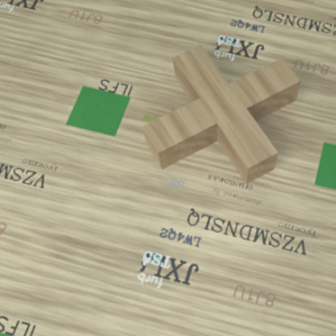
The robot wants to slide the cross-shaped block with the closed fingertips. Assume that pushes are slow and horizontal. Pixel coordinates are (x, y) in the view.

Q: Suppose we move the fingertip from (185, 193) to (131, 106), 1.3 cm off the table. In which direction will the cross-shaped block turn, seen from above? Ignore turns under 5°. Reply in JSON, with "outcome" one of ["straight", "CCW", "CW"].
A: {"outcome": "CW"}
